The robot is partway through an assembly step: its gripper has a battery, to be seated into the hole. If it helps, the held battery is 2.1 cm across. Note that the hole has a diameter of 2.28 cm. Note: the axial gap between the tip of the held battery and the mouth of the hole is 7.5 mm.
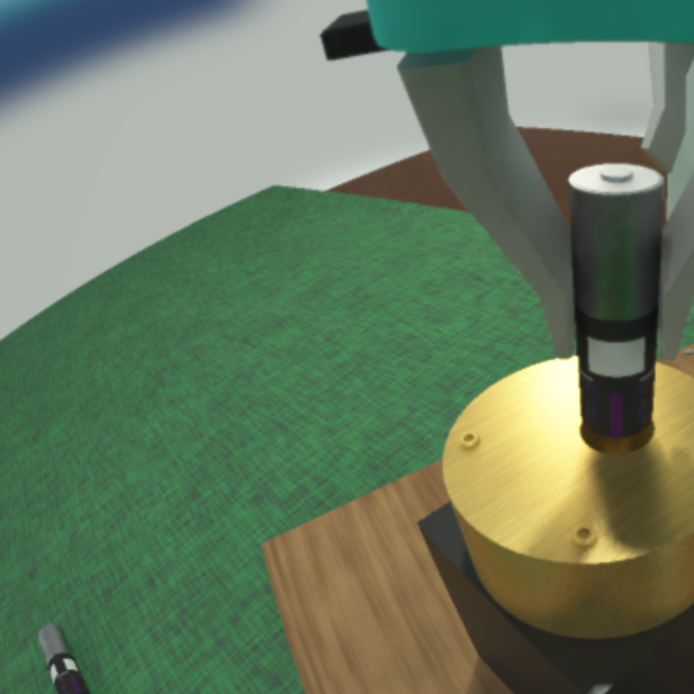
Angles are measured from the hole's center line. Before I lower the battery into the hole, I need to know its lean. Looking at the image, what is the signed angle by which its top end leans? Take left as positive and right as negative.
-2°

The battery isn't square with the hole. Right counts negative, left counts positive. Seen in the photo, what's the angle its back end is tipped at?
-2°

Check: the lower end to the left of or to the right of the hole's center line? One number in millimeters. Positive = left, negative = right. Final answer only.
0.0

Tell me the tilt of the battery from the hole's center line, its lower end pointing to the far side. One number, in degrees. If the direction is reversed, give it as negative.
3

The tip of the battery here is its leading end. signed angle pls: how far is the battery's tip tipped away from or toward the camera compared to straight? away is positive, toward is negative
+3°

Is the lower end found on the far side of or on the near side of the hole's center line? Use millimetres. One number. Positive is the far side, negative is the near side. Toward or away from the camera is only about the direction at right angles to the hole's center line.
-2.1

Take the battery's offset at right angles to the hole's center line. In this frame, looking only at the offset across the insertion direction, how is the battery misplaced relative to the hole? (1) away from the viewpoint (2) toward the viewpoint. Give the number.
2
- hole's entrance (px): (616, 428)
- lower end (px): (616, 413)
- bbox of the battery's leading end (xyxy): [580, 390, 652, 439]
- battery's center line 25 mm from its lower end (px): (616, 342)
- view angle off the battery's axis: 47°
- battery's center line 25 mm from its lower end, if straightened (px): (613, 340)
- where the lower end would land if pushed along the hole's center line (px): (617, 432)
